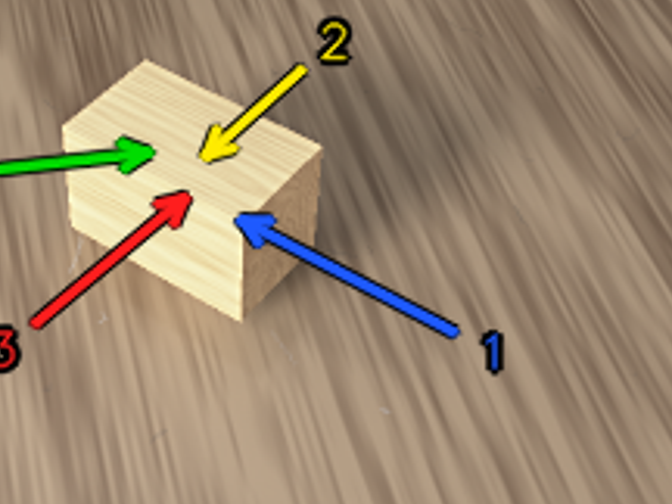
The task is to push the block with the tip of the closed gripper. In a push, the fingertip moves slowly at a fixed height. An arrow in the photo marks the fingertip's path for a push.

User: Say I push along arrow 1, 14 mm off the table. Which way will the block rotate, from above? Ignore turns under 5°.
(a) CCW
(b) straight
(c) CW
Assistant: b
